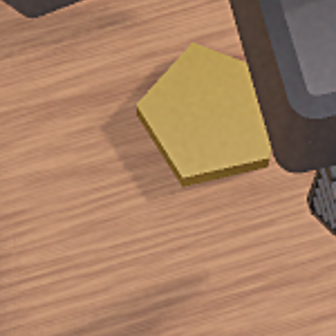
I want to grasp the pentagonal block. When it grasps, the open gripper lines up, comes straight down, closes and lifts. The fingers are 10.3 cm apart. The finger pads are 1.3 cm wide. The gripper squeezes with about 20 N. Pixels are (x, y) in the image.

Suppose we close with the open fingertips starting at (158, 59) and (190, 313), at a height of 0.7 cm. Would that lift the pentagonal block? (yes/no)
no
